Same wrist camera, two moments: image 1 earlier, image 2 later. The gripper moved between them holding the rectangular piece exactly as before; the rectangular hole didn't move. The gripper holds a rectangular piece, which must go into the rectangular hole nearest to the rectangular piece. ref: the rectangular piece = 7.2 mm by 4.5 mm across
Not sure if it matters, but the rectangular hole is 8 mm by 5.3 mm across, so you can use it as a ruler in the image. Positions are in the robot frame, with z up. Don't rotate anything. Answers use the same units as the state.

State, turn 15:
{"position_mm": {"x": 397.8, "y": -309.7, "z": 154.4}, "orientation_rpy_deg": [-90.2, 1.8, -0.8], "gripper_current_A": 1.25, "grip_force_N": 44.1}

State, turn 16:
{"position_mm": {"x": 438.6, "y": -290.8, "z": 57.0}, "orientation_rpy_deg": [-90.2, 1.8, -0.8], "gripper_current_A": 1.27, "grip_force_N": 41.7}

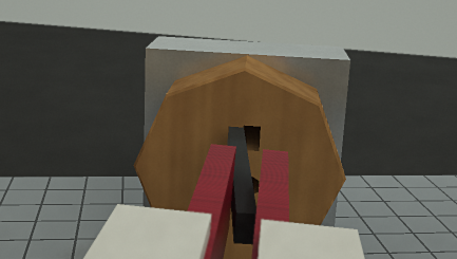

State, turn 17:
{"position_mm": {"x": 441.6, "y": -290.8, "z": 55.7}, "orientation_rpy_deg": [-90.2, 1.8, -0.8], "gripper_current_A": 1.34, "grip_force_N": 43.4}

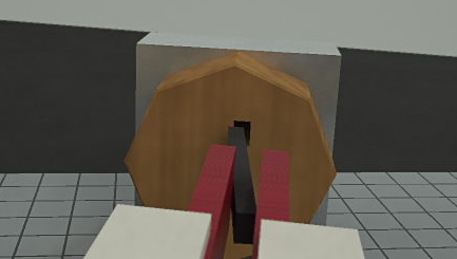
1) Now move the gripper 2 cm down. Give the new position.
{"x": 441.6, "y": -290.8, "z": 35.7}
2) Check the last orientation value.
[-90.2, 1.8, -0.8]
